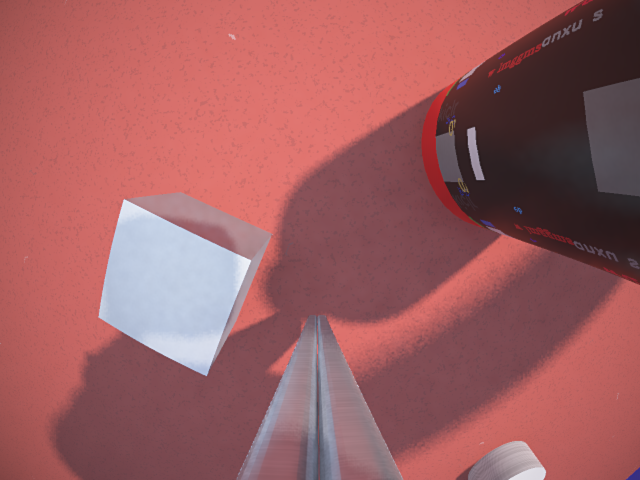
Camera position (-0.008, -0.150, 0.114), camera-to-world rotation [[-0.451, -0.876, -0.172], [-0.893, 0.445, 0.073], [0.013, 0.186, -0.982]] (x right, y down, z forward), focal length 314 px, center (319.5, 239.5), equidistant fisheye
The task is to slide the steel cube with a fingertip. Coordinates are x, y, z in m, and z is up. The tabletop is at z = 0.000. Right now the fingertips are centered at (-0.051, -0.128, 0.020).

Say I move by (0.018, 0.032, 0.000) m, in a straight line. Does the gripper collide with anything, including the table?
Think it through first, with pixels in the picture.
Path of the gripper's tip: (317, 330) to (211, 323)
Height above the table: 0.020 m to 0.020 m
After 0.022 m, a finger hits the steel cube at (185, 373).
Answer: Yes
